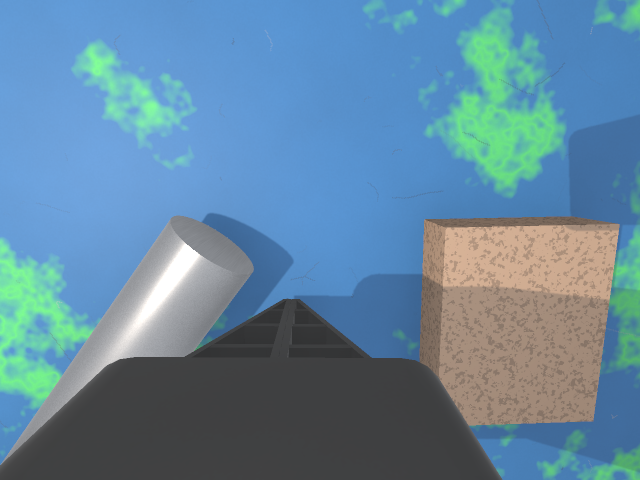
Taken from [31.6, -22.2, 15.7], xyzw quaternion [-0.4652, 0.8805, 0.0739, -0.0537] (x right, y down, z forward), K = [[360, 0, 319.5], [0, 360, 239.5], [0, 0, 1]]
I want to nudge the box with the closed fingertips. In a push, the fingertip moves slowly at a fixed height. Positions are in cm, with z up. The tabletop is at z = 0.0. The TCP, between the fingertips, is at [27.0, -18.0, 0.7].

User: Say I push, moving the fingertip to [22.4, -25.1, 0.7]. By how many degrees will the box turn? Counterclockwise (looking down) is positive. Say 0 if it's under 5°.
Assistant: 0

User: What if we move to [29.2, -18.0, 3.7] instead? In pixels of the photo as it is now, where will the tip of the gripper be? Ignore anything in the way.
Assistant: [249, 299]

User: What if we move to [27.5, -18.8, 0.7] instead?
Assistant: [298, 297]

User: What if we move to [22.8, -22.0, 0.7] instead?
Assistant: [416, 340]

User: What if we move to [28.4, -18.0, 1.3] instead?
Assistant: [271, 296]
